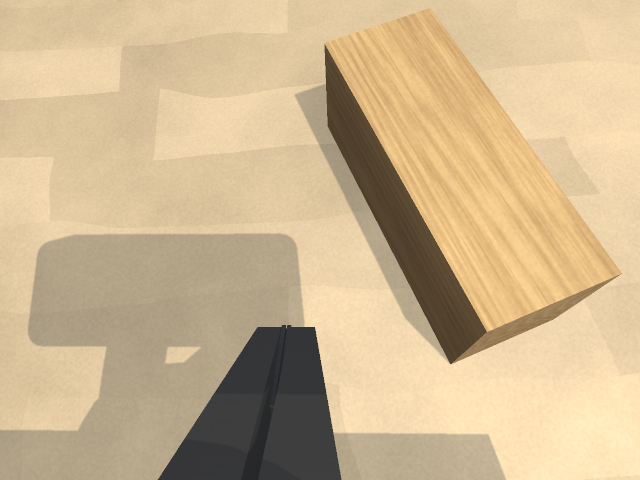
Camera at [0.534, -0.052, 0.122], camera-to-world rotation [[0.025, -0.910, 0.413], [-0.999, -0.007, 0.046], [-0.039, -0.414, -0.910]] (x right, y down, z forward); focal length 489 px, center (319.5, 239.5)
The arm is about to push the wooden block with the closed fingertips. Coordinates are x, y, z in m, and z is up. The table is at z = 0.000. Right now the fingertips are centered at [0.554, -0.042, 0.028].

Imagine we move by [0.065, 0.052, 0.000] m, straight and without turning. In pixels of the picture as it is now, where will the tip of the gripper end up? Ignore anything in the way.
[97, 85]

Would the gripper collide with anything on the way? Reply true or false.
false
